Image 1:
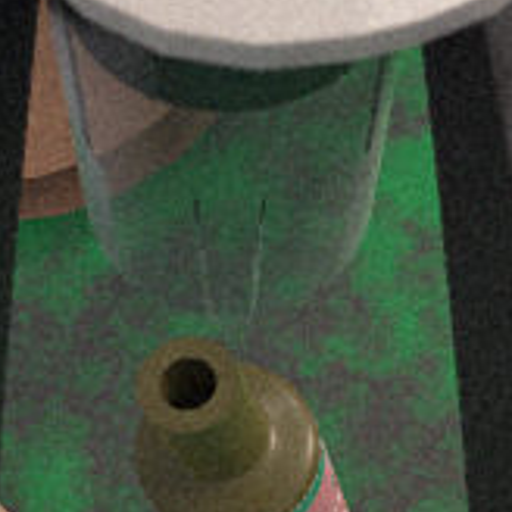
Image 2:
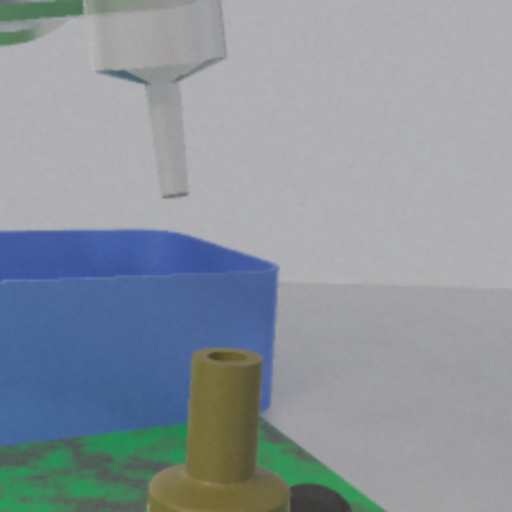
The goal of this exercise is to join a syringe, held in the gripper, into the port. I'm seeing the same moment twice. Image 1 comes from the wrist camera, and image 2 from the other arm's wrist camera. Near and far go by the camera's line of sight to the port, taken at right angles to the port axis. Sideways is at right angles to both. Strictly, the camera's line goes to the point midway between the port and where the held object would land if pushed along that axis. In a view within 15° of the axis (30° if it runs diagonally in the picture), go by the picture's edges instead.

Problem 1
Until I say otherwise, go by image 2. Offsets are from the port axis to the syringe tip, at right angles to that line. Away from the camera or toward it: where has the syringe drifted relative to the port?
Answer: Toward it

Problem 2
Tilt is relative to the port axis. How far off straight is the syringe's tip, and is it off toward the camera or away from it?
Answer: 3.6°, away from the camera

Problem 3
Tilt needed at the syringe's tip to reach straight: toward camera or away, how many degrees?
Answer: Toward, 3.6°

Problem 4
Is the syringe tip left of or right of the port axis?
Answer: Left

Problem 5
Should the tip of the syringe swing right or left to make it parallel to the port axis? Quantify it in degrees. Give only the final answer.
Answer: Left, 9.4°
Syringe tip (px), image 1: (230, 304)
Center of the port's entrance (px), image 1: (187, 383)
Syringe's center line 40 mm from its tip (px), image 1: (228, 51)
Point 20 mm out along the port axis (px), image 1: (147, 312)
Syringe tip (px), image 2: (175, 195)
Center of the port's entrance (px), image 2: (227, 356)
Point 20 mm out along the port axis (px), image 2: (234, 241)
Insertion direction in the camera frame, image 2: [-0.06, 1.00, 0.06]
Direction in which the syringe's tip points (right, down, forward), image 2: [0.10, 0.99, 0.14]
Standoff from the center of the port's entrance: 27 mm
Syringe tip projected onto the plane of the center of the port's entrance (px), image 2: (166, 356)
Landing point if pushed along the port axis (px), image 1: (273, 405)

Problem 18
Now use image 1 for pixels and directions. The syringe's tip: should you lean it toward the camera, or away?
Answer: toward

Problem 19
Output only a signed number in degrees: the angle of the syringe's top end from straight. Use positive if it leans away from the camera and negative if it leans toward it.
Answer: -5.1

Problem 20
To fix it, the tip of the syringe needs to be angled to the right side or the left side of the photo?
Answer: It needs to be angled to the right side.

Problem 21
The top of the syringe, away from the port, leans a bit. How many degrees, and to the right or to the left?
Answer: 8.7° to the right
